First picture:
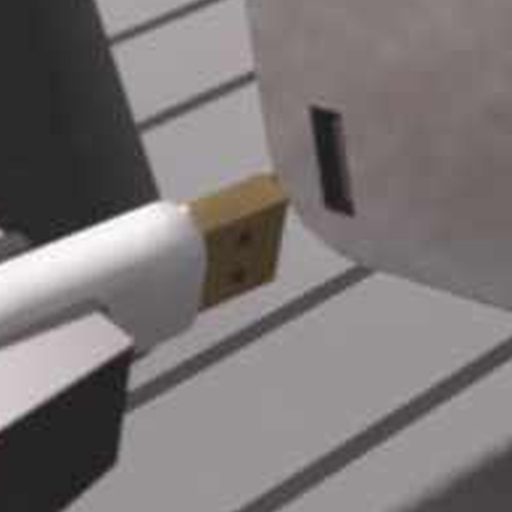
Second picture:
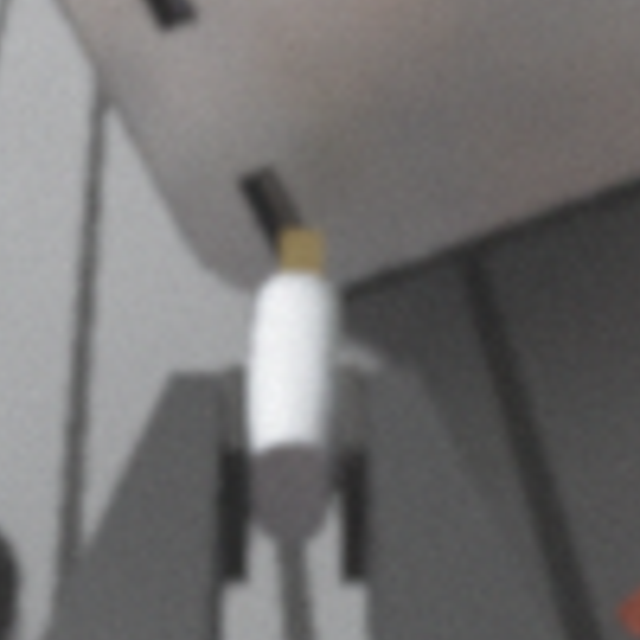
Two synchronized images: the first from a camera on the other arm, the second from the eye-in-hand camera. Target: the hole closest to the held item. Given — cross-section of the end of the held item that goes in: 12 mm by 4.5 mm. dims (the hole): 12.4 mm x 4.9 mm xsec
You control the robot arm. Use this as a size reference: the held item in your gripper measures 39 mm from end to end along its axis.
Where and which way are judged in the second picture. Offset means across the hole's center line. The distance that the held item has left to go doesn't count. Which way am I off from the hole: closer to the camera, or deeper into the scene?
Deeper into the scene.

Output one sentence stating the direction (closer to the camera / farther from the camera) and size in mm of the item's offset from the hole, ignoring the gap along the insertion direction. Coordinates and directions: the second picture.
The item is 1 mm farther from the camera.

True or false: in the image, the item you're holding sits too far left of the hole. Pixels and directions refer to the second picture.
False

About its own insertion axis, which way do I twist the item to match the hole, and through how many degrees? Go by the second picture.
Counterclockwise, through 22.5 degrees.

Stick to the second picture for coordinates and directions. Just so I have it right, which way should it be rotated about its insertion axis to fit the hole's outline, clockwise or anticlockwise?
Anticlockwise

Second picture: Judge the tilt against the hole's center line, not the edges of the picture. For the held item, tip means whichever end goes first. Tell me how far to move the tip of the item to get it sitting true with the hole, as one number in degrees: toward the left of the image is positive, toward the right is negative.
2.7°

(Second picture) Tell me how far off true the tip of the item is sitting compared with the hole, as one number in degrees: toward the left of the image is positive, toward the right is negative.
-2.7°

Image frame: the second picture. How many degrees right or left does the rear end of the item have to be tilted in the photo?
2.7° right.
